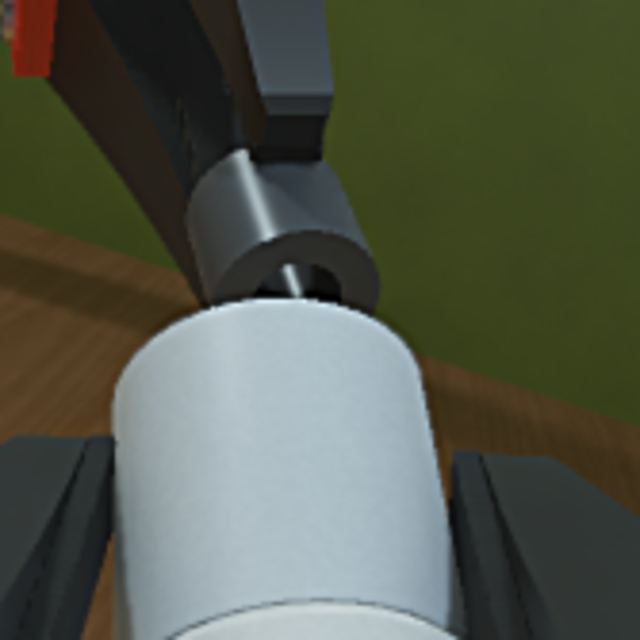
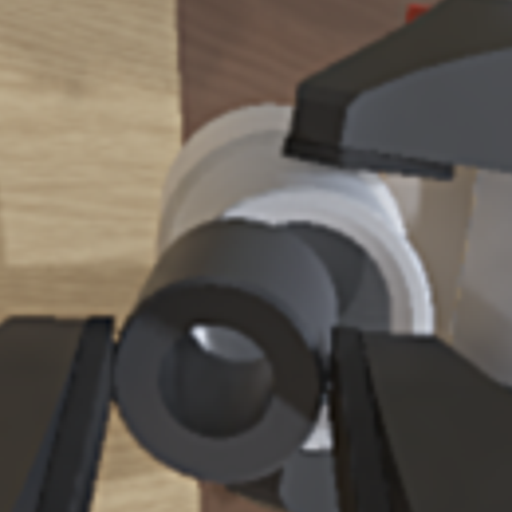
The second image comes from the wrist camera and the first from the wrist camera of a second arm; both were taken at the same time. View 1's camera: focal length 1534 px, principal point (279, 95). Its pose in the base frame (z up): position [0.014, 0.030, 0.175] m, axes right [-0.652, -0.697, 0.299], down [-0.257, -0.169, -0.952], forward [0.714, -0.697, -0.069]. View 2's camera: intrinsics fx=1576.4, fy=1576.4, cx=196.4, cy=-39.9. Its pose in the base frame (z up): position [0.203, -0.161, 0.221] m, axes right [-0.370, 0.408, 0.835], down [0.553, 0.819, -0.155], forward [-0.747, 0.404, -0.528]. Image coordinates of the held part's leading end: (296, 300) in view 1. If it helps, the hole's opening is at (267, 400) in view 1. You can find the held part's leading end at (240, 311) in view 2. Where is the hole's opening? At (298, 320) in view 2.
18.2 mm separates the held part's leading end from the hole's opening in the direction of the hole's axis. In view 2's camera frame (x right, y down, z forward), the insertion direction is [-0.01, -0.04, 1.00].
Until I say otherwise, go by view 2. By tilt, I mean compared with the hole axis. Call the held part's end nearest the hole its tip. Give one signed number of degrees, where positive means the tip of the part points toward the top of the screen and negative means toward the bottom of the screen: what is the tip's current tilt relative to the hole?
5.8
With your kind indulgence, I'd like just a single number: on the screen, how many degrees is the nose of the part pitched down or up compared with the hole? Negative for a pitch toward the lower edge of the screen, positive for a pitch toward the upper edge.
+5.8°
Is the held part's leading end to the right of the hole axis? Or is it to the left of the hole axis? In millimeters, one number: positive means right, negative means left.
-6.5
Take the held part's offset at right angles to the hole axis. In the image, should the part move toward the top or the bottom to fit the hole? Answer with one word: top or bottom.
bottom
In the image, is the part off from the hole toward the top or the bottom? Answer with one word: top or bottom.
top
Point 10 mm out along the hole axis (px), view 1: (259, 313)
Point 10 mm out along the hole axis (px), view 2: (306, 348)
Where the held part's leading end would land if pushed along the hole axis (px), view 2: (233, 263)
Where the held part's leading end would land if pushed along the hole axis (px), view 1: (315, 452)
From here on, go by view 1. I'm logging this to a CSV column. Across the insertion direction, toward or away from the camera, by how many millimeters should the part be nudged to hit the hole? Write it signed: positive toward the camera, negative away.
7.8
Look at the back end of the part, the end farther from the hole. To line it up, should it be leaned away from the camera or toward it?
Toward it
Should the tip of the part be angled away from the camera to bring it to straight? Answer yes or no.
yes
